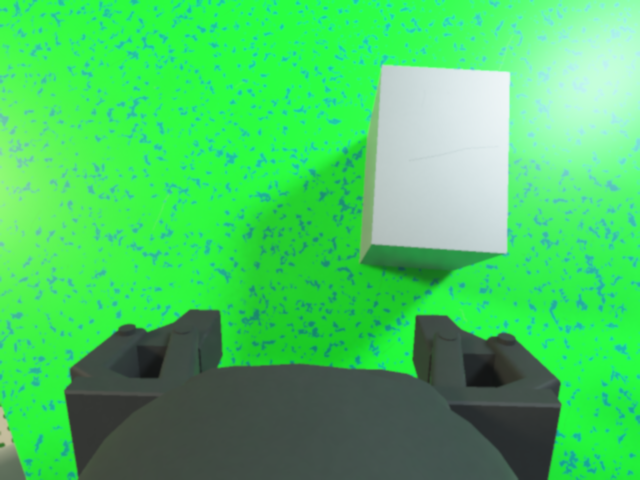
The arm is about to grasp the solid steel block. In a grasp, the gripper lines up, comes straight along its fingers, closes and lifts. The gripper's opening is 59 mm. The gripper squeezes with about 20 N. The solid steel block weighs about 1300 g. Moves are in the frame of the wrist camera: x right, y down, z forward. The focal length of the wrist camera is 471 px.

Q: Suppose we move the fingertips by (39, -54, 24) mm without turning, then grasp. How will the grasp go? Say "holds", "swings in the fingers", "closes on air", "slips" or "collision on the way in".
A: holds

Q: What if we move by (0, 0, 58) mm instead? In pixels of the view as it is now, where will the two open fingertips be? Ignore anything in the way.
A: (249, 307) and (386, 310)

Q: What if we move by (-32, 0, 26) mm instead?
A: (150, 319) and (312, 323)

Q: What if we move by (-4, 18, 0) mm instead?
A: (210, 392) and (402, 397)

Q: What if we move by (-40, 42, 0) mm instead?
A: (92, 469) and (282, 475)

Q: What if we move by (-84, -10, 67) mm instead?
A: (67, 281) and (196, 284)

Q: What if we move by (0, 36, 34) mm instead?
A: (240, 412) and (395, 416)

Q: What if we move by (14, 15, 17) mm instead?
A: (271, 366) and (443, 370)

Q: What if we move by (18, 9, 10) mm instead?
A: (282, 355) and (462, 359)
